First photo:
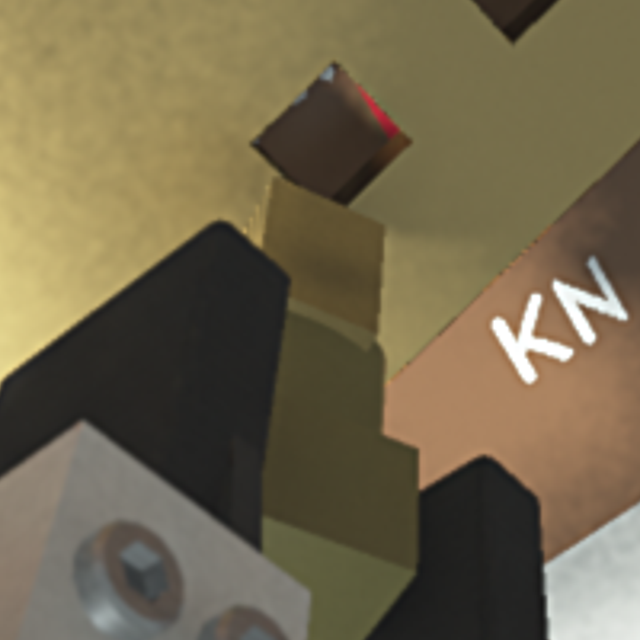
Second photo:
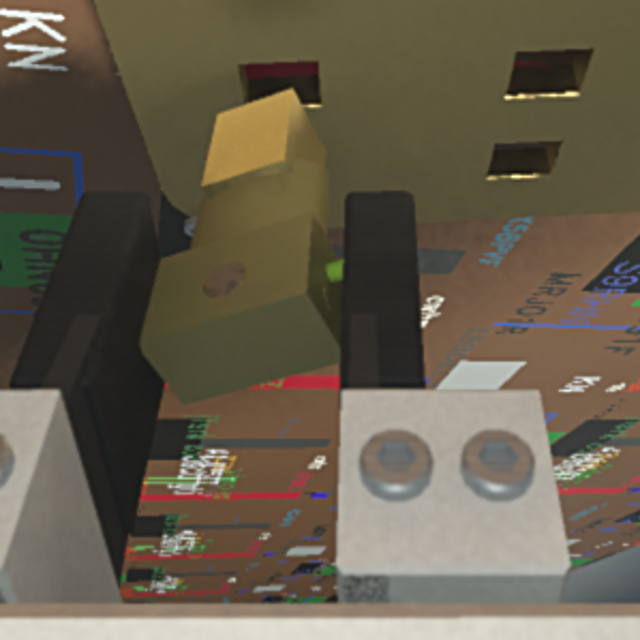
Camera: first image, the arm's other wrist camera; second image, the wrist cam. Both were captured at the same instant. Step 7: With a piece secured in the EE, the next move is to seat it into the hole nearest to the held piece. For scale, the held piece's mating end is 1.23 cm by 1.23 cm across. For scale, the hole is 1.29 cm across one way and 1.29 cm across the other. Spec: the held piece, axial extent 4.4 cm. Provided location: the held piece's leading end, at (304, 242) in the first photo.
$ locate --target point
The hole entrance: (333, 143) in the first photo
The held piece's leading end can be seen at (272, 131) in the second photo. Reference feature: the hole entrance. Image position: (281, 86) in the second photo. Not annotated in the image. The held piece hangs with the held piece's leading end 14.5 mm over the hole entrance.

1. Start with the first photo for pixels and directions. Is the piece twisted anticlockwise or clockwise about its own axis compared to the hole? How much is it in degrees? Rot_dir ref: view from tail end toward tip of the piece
anticlockwise, 22°
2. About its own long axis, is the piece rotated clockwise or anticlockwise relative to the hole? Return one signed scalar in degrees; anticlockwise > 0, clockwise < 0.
+22
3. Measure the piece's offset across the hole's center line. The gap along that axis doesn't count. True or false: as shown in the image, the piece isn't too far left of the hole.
False
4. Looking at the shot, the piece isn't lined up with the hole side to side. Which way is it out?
Left
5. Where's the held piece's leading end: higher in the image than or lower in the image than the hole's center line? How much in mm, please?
lower, 6.5 mm
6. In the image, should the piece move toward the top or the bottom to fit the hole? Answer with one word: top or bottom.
top
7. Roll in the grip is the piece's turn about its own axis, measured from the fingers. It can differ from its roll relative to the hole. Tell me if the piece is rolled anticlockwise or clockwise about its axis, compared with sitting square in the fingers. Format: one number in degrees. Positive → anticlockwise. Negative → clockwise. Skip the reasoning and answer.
+22
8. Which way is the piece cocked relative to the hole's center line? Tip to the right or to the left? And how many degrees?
right, 14°
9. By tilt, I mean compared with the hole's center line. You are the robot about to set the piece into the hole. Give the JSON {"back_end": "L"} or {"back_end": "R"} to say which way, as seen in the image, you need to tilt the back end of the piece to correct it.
{"back_end": "R"}
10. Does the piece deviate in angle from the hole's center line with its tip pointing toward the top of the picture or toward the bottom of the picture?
up
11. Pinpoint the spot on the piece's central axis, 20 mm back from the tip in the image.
(286, 369)
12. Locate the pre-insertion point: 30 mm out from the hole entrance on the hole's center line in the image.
(393, 219)
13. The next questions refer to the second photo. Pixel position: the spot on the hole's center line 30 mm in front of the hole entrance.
(284, 248)
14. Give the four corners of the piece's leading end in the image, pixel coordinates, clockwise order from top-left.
(220, 113), (292, 88), (323, 148), (255, 170)
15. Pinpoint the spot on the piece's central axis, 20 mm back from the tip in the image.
(261, 216)
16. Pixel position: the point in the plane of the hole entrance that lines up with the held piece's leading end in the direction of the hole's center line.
(271, 54)
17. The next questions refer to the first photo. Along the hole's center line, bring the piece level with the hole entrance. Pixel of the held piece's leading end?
(283, 203)
